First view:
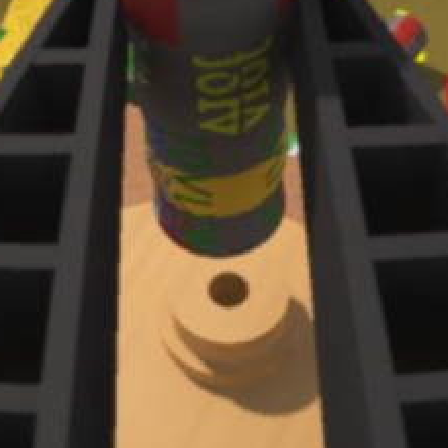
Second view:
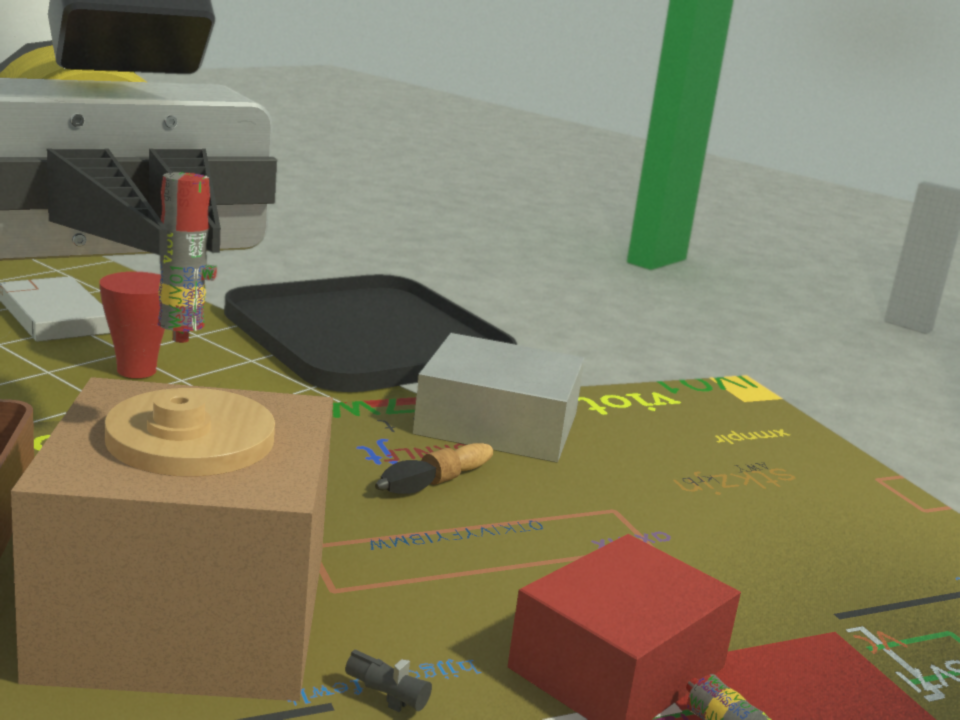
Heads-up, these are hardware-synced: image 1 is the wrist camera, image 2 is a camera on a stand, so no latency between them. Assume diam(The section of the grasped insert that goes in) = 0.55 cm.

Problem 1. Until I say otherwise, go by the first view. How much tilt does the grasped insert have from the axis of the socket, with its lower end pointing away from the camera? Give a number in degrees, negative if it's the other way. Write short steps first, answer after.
Lower end at (221, 226)
30 mm back along its center line: (210, 56)
If it were straight, that would be at (219, 46)
The difference has a component of 10.2 px nearer to the camera
At about 7.39 px/mm, that's 10.2 / 7.39 = 1.4 mm
Its back end leans asin(1.4 / 30) = 3° that way, so its lower end points further from the camera
Final answer: 3
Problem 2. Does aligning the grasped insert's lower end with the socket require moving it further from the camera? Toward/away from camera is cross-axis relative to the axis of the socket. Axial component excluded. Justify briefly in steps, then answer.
The first view: lower end at (221, 226), socket at (228, 289)
The second view: lower end at (180, 340), socket at (179, 400)
Let g be the gap along the axis, d the offset away from the first view's camera, and s the offset to the right in the first view
s ≈ -0.9 mm
In the first view it looks 7.6 mm out along the axis: 0.5 g + 0.86 d + 0.01 s = 7.6
In the second view it looks 19.9 mm out along the axis: 0.91 g - 0.39 d - 0.11 s = 19.9
Solving: g = 20.5 mm, d = -3.0 mm
Final answer: Yes
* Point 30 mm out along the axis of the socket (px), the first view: (228, 157)
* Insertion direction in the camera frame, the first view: [0.00, 0.75, 0.67]
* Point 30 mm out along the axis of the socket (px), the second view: (181, 316)
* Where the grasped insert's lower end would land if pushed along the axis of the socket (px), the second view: (179, 396)
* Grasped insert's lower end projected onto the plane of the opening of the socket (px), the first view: (222, 308)
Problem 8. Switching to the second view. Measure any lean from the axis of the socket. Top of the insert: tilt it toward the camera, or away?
Toward
